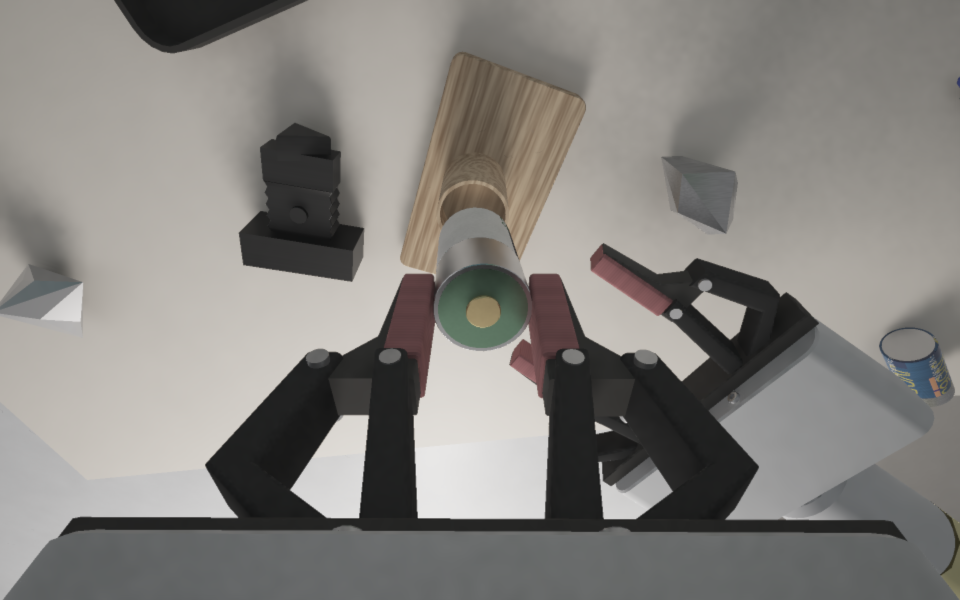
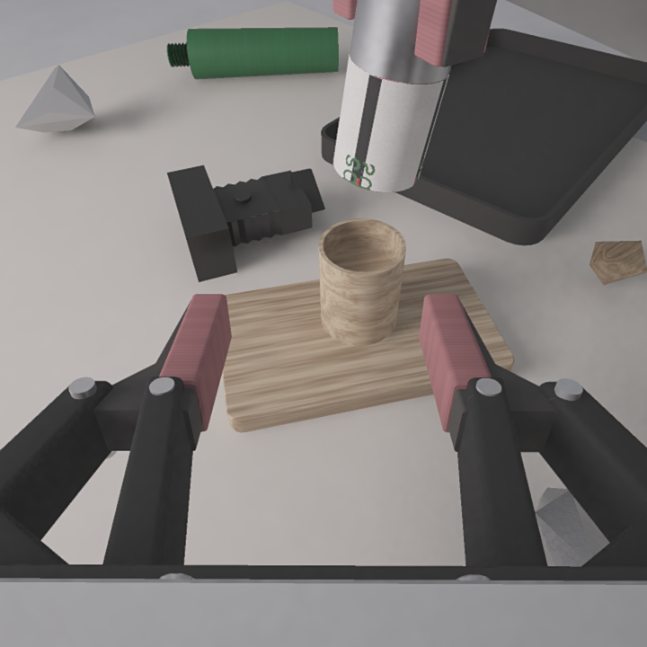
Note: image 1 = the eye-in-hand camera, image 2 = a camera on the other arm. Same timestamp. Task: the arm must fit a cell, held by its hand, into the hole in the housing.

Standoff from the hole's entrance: 29 mm
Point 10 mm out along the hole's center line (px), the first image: (472, 226)
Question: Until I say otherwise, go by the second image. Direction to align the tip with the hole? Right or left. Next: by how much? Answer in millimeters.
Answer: 3 mm left
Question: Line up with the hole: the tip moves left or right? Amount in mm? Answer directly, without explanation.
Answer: 3 mm left
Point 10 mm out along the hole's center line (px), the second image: (363, 221)
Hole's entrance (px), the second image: (362, 245)
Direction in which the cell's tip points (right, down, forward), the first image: [-0.05, -0.46, 0.89]
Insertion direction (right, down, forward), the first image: [0.00, -0.57, 0.82]
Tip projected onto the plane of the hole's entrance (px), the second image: (370, 244)
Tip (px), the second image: (376, 168)
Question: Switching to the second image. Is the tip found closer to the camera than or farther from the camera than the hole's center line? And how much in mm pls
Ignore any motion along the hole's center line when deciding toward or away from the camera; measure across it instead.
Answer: 0 mm
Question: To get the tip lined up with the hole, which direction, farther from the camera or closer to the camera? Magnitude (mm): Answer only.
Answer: 0 mm
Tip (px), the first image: (475, 242)
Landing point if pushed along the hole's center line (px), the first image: (476, 209)
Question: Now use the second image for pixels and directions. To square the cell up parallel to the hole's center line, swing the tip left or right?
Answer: Right
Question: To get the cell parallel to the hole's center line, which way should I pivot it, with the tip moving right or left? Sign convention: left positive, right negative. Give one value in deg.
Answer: -7.8
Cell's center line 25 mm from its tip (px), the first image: (478, 271)
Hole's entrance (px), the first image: (472, 215)
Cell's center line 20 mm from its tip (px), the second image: (390, 102)
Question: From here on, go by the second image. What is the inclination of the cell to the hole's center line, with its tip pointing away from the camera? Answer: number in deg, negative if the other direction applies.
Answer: -1.7
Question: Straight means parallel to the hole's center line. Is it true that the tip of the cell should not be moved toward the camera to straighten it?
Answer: Yes
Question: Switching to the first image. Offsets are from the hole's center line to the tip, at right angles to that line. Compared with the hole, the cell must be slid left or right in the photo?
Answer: Left
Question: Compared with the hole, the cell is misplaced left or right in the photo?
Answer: Right
